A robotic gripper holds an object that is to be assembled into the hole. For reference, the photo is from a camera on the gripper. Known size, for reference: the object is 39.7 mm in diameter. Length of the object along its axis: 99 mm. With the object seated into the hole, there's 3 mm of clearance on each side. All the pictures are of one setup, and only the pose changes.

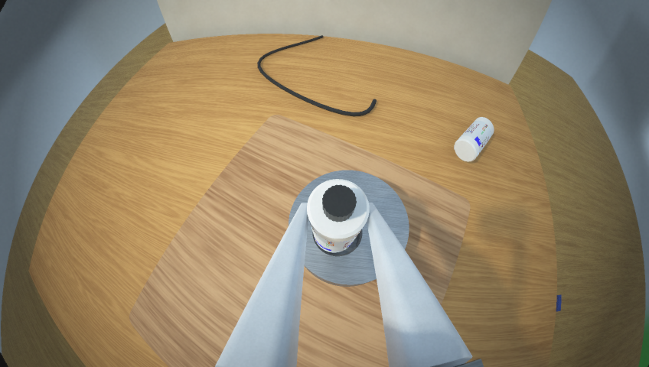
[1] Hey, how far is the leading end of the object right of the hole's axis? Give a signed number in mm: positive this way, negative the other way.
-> -3.1
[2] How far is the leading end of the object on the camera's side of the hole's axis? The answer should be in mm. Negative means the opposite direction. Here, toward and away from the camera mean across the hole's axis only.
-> 1.9
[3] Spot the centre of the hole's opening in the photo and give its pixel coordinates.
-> (337, 231)
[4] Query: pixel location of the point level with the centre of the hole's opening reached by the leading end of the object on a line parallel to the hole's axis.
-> (334, 233)
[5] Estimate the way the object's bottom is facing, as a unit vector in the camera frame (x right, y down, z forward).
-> [0.00, 0.40, 0.92]

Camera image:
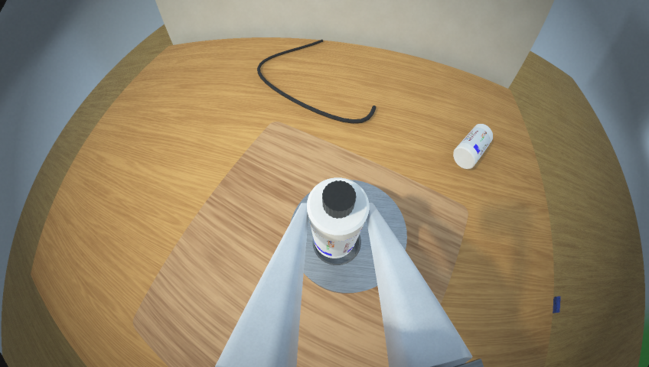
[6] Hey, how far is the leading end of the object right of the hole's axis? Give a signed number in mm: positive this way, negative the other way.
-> -2.6
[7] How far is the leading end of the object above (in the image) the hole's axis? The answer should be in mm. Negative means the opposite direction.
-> 0.1
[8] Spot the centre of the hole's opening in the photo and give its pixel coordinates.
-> (336, 241)
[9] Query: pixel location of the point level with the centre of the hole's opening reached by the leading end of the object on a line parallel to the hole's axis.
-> (334, 241)
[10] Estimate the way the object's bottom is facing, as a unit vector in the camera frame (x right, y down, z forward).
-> [0.00, 0.48, 0.88]

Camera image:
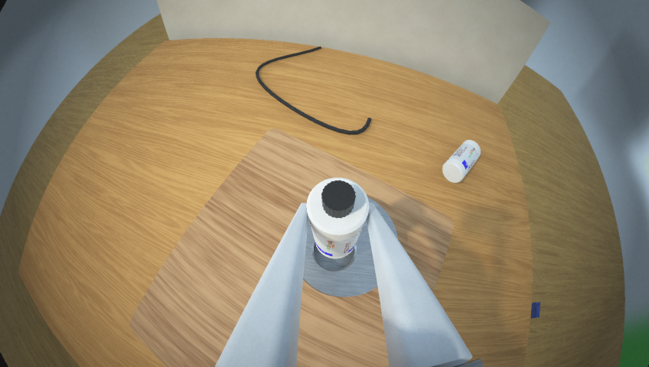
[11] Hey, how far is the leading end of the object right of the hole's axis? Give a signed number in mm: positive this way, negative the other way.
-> -2.4
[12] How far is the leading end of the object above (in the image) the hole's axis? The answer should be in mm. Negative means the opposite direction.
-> 3.5
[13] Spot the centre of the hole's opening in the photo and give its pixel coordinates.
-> (334, 249)
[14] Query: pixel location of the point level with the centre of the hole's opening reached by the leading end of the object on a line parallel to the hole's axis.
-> (332, 246)
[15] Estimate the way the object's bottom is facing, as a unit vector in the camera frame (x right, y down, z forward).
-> [0.01, 0.49, 0.87]

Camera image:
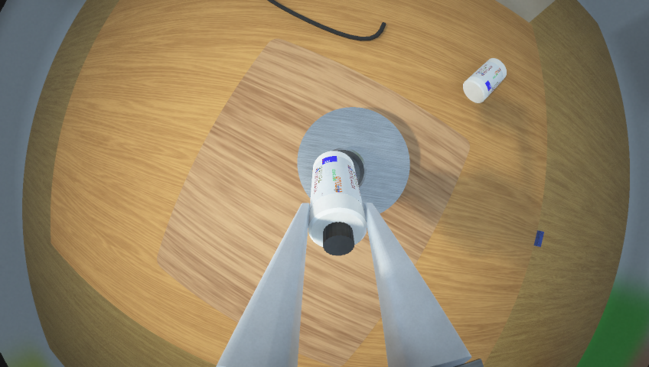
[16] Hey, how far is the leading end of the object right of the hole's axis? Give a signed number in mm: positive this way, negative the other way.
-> -11.3
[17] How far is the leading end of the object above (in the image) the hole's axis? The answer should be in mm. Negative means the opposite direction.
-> 0.1
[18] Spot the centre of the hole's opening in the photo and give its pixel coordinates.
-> (343, 170)
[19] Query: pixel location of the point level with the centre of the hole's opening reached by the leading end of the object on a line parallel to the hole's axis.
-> (332, 170)
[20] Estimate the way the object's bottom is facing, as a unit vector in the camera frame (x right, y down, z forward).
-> [-0.01, -0.54, 0.84]
